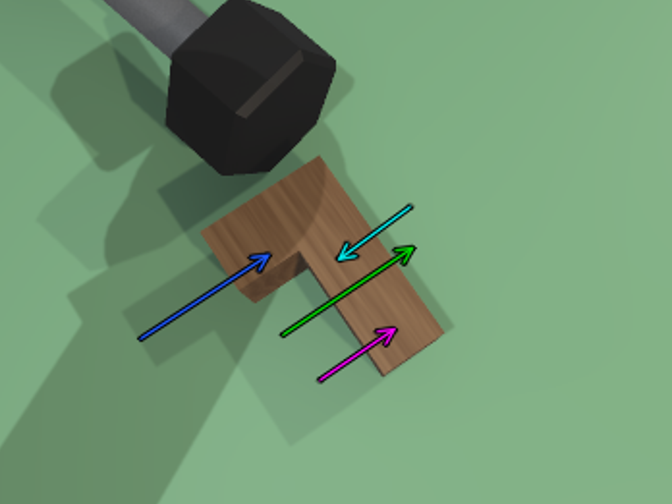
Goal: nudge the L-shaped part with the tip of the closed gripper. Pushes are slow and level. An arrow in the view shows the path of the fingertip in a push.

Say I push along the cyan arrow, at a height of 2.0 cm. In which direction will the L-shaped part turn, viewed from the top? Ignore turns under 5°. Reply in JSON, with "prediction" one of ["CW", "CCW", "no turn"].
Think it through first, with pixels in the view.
The push goes from (410, 206) to (339, 259).
In the view, it goes mostly left.
The center of mass is at (328, 265).
The push's line passes through the center of mass.
Pushing left, through the center of mass, slides it with almost no turn.
Answer: {"prediction": "no turn"}
